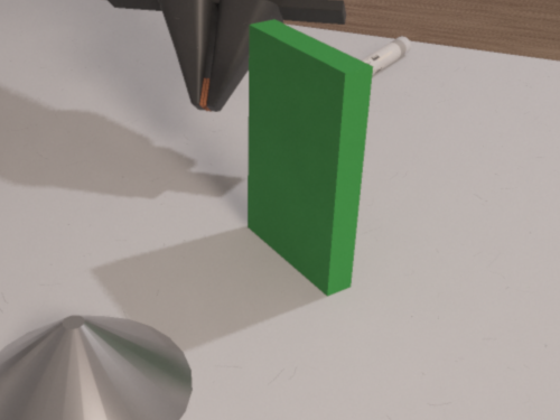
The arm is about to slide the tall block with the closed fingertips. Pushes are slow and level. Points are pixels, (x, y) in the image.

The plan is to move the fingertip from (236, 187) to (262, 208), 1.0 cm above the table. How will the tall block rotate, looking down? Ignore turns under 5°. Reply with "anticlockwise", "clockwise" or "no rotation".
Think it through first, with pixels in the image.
In the image, it goes mostly right.
The center of mass is at (301, 158). Projected to the push's height, it's at (297, 237).
The push's line passes through the center of mass.
Pushing right, through the center of mass, slides it with almost no turn.
Answer: no rotation
